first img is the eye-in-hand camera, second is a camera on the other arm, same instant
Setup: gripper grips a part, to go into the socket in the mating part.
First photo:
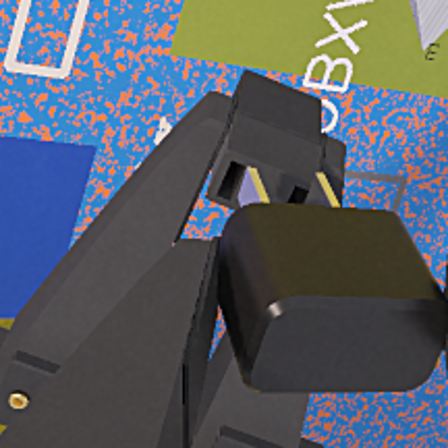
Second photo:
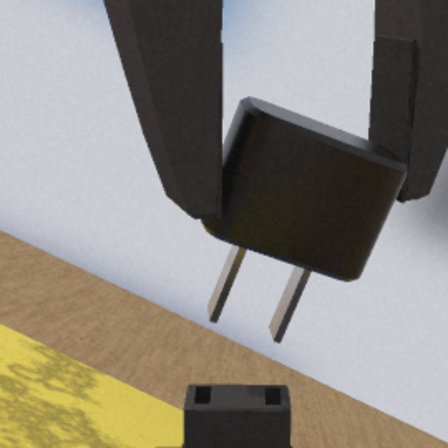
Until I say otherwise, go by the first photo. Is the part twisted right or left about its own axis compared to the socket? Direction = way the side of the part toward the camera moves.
left
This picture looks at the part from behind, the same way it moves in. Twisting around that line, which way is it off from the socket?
Counterclockwise.
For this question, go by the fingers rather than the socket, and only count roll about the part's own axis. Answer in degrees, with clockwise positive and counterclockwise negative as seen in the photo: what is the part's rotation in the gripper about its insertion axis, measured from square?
+15.6°
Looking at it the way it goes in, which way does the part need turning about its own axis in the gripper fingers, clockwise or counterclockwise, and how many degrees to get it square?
15.6° counterclockwise
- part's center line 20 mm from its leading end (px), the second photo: [282, 231]
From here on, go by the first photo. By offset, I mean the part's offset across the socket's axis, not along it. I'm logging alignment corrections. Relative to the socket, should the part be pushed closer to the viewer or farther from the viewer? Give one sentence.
It should be pushed farther from the viewer.
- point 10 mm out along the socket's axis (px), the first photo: [259, 219]
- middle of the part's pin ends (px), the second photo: [242, 326]
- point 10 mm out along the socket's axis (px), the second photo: [238, 343]
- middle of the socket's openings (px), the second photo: [237, 395]
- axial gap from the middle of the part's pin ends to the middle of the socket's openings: 10.4 mm
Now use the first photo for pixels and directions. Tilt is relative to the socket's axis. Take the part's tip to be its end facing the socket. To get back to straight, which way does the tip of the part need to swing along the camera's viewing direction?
Away from the camera
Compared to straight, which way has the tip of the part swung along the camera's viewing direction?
Toward the camera
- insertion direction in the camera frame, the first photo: [0.00, -0.26, 0.97]
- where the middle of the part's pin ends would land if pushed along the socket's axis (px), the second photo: [241, 378]
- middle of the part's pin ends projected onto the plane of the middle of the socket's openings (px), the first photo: [282, 158]
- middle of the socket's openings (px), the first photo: [262, 193]
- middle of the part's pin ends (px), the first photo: [280, 183]
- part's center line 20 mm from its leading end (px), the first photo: [313, 259]
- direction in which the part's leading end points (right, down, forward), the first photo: [-0.30, -0.42, 0.85]
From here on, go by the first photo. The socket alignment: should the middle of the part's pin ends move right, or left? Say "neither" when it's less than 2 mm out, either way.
left
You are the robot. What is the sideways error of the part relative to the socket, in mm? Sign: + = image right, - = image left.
+2.9 mm
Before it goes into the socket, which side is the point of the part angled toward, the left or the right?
It's angled toward the left.
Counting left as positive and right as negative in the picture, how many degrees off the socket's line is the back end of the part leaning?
-18.6°
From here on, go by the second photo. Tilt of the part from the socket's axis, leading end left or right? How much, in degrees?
20.5 degrees left
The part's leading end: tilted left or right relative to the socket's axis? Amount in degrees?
20.5 degrees left
